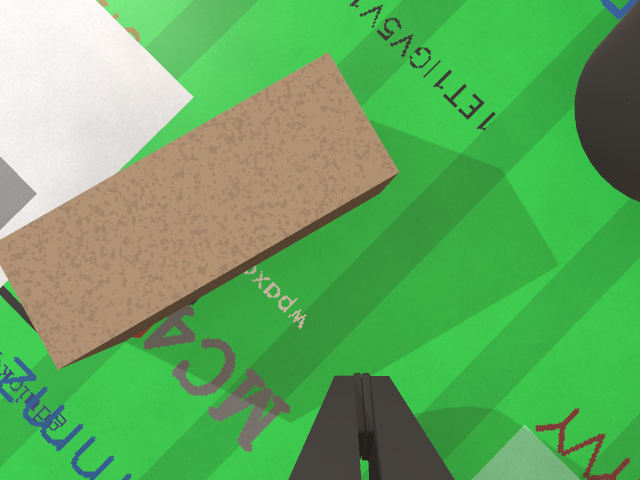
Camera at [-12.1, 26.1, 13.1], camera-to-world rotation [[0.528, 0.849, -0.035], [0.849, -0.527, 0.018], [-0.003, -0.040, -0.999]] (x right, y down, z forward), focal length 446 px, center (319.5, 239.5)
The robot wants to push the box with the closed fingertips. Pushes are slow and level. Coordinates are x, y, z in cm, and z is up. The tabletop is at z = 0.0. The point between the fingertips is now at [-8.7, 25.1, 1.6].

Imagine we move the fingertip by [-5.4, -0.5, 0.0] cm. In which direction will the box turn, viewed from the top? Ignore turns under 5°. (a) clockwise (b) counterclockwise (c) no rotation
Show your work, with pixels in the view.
The push goes from [359, 389] to [232, 219].
In the view, it goes mostly up.
The center of mass is at [212, 215].
The push's line passes right of the center of mass.
Pushing up, right of the center of mass, turns it counterclockwise.
Answer: b
